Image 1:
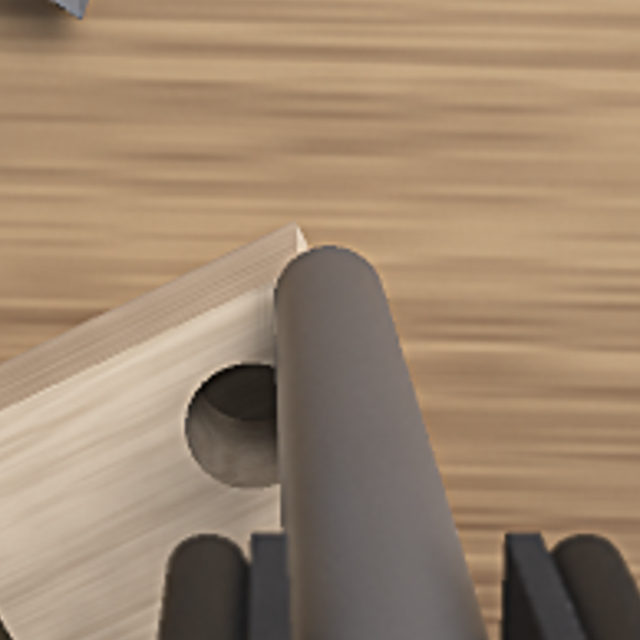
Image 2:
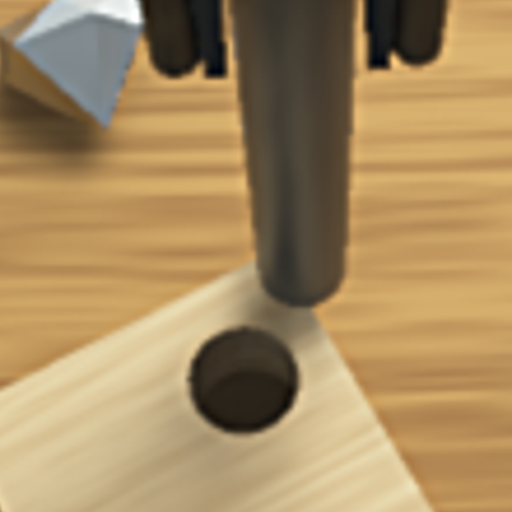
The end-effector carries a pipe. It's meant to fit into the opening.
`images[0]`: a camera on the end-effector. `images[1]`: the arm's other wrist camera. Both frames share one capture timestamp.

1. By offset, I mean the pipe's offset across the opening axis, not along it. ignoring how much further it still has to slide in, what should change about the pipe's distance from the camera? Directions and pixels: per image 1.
make it farther
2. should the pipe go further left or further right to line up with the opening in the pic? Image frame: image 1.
further left
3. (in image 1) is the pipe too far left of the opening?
no
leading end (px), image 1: (328,300)
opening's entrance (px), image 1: (251,426)
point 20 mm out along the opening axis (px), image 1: (249,482)
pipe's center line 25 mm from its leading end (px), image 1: (338,355)
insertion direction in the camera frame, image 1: [0.00, -0.28, 0.96]
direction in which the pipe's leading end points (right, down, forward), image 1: [0.00, -0.27, 0.96]
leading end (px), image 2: (301,265)
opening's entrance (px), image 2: (243,380)
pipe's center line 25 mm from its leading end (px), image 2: (300,212)
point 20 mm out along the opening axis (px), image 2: (237,348)
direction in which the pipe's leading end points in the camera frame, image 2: [-0.01, 0.49, 0.87]
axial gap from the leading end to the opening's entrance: 2.3 mm
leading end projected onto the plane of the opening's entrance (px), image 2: (302,269)
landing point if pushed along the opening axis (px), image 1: (328,295)
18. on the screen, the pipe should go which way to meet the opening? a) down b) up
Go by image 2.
a
